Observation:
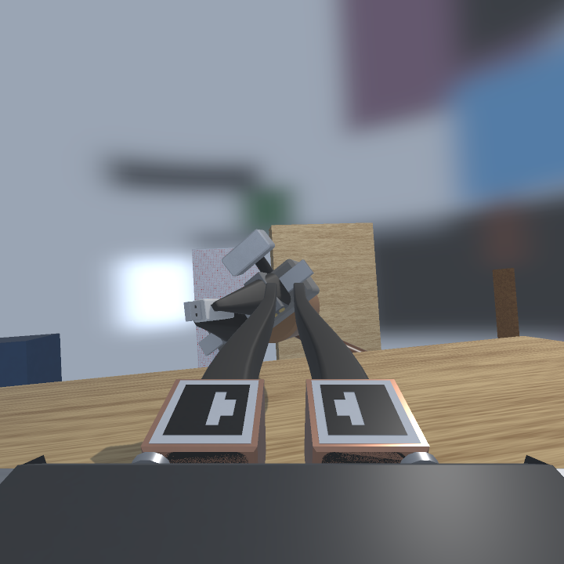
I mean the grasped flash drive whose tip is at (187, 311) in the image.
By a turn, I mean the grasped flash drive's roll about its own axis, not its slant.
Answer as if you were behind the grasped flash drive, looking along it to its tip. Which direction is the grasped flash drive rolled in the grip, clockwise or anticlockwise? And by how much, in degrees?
Anticlockwise, 28 degrees

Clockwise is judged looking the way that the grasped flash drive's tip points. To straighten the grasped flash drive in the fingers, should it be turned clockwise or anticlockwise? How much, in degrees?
Clockwise, 28 degrees

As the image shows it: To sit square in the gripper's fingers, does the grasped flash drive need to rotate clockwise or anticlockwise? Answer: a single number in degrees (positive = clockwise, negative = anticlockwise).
-28
